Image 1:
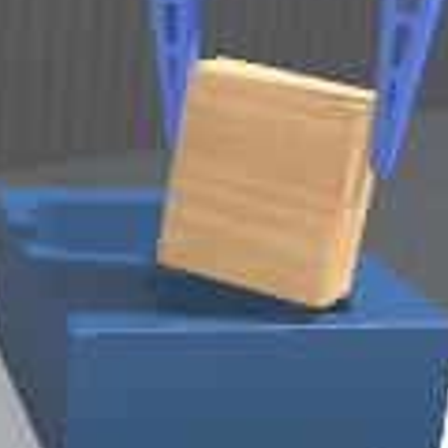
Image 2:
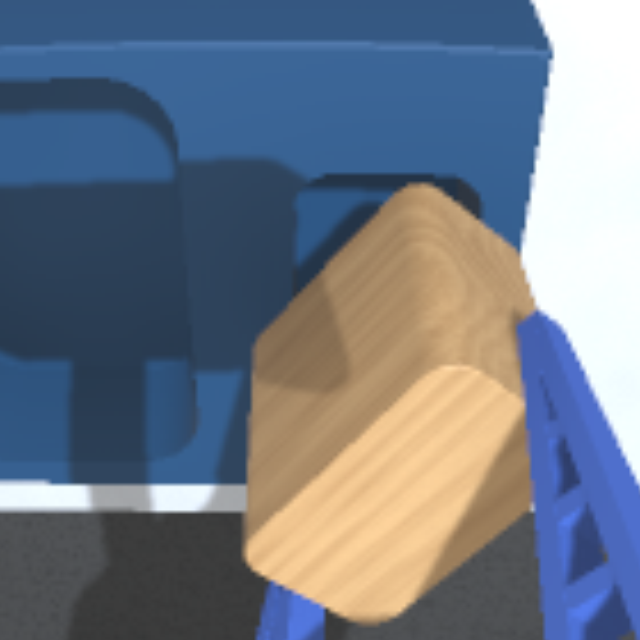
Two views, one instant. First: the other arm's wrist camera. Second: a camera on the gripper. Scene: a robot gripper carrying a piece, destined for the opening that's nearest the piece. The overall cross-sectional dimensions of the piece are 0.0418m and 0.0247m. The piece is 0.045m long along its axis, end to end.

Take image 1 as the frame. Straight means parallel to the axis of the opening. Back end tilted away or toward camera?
away

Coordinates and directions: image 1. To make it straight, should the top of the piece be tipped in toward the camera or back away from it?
It should be tipped 1.7 degrees in toward the camera.

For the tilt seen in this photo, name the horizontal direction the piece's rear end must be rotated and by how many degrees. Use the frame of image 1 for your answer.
Left, 5.2°

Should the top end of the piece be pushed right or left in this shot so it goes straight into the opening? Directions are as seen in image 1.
Left.

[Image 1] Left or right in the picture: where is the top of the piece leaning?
Right
